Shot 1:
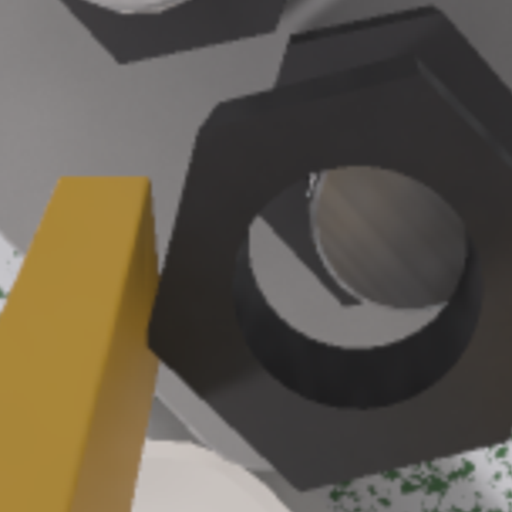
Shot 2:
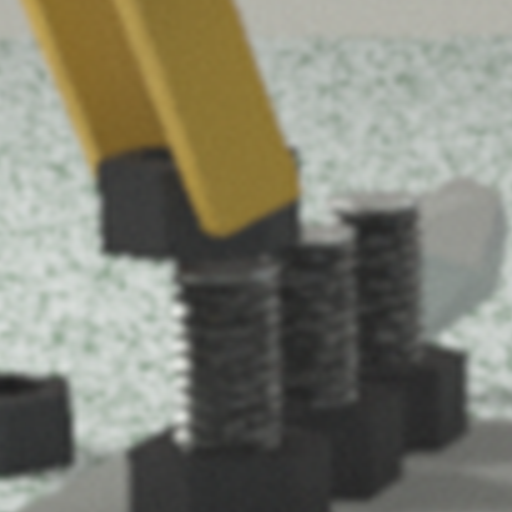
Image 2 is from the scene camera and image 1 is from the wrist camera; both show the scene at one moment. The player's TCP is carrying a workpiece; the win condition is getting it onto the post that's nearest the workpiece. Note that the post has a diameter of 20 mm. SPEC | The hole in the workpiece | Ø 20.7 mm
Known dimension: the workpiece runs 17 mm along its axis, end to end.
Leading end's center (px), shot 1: [357, 242]
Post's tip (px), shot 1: [410, 217]
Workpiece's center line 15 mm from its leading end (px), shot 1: [358, 284]
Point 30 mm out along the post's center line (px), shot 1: [437, 298]
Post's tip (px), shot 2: [224, 266]
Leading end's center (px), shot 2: [202, 247]
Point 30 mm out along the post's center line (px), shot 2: [219, 99]
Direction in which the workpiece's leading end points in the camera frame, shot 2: [0.05, 0.99, 0.12]
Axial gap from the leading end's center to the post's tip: 0.0028 m
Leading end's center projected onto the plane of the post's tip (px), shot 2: [202, 263]
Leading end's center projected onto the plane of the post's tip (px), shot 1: [357, 236]
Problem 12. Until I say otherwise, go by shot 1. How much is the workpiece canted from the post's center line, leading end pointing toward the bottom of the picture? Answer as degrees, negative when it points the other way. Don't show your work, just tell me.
-1
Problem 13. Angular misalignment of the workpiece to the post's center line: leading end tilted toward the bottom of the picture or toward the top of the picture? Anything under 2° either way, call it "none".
none
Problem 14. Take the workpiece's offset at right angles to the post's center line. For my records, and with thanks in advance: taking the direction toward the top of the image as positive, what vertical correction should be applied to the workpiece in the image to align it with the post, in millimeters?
+1.8 mm
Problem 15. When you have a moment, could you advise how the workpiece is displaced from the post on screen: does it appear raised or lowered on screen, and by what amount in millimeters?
Lowered, 1.8 mm
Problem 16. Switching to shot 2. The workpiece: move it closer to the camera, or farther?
Closer
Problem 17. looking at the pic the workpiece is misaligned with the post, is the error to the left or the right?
to the left
